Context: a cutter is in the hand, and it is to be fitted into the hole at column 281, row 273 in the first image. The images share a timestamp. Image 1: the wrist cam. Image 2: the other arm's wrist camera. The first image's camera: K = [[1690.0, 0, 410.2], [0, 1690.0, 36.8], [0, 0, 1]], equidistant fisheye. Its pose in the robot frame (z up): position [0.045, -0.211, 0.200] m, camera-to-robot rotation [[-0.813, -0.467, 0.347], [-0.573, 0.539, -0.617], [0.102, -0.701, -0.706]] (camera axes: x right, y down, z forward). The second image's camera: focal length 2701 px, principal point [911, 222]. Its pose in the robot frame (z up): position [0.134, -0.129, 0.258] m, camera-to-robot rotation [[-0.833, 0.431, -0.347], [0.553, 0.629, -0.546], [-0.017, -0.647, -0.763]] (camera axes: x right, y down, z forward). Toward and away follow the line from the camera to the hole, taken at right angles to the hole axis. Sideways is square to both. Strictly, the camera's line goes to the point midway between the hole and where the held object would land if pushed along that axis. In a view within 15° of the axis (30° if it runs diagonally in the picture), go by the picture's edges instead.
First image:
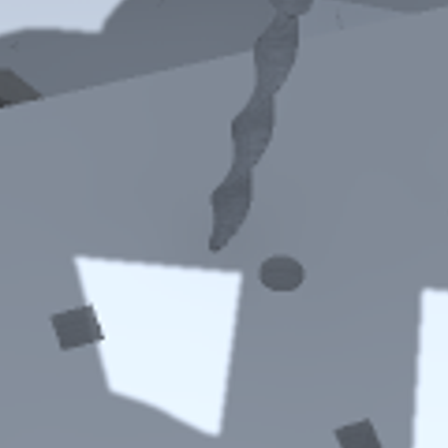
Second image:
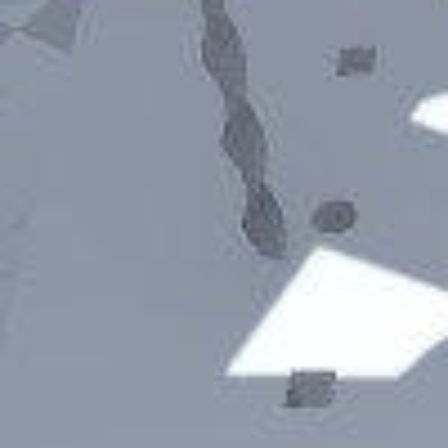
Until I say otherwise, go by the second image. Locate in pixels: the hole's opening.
[334, 216]
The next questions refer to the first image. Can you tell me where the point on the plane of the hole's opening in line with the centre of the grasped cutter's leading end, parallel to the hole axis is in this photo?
[219, 241]
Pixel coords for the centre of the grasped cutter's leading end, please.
[219, 238]
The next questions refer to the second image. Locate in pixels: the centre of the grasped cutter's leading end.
[270, 251]
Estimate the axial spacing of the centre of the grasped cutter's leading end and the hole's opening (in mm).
0.4
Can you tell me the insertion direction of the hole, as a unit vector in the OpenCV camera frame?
[0.02, 0.65, 0.76]
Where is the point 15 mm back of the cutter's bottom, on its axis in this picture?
[236, 109]
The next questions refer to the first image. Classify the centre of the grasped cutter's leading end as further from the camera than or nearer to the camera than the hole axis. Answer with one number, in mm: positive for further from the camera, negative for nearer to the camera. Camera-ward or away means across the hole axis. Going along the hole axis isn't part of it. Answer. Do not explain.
3.1
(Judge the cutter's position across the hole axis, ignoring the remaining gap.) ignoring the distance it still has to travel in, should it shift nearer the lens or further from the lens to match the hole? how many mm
nearer the lens, 3.1 mm
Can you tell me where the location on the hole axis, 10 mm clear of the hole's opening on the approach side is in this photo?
[286, 201]
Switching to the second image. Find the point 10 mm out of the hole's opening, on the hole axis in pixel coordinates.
[313, 138]
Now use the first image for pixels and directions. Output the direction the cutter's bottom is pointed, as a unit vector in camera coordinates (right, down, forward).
[-0.27, 0.74, 0.62]
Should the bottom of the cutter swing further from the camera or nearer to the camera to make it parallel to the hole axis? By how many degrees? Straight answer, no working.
4.8° further
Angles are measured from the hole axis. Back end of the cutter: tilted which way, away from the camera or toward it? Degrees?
Away from the camera, 4.8°
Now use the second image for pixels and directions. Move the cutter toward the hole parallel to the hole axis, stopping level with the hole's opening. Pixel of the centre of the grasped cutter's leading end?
[271, 254]
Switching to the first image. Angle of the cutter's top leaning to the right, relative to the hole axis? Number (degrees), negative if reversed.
10.0
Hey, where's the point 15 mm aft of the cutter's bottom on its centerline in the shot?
[254, 118]
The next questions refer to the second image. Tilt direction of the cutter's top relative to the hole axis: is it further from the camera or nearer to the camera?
Further
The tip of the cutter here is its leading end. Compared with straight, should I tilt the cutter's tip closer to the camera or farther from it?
Farther from the camera.
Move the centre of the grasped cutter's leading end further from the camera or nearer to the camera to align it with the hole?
Further
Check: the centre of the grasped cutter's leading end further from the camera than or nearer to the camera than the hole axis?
Nearer
